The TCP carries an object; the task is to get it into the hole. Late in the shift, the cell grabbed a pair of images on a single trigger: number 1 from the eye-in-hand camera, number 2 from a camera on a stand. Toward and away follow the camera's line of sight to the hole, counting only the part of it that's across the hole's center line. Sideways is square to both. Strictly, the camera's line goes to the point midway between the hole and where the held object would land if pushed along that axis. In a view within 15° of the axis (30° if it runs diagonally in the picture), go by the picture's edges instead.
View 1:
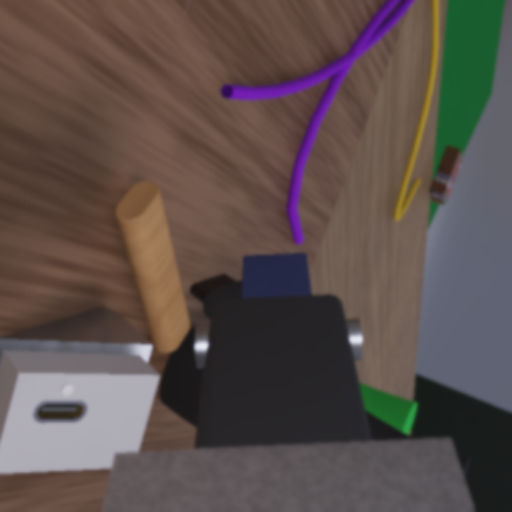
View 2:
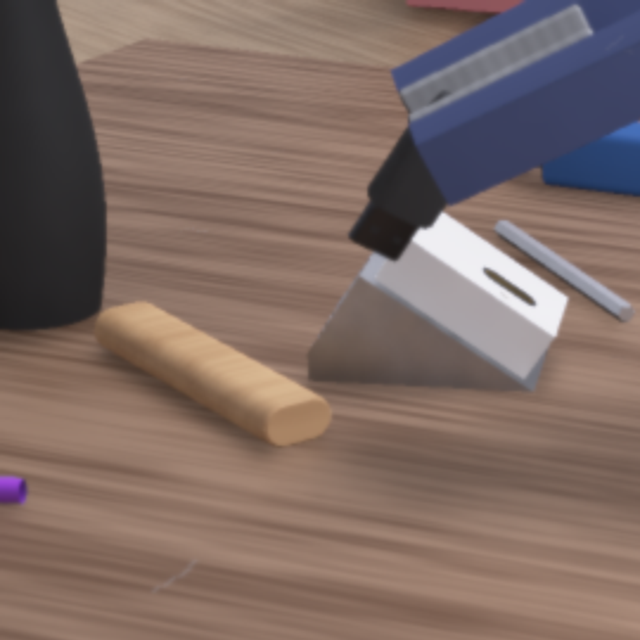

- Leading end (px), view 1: (208, 283)
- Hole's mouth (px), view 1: (60, 411)
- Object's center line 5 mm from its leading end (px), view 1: (222, 293)
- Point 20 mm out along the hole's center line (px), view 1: (105, 473)
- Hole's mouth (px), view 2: (509, 286)
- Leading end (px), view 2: (372, 248)
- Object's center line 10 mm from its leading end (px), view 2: (409, 193)
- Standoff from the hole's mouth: 2.8 mm
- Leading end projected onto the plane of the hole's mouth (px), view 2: (362, 263)
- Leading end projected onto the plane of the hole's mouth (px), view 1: (201, 278)
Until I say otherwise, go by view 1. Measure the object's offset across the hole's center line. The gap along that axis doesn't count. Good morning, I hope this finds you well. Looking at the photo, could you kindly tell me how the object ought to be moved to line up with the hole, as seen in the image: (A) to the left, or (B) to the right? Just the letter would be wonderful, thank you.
A
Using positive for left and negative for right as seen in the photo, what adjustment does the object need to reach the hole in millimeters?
+33.7 mm
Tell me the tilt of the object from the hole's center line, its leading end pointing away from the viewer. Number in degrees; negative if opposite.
1
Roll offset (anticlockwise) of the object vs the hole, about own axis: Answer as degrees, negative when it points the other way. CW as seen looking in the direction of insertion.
22
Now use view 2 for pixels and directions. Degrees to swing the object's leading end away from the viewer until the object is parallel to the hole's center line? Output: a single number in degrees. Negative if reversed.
-1
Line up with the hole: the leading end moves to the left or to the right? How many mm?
Right, 19.6 mm
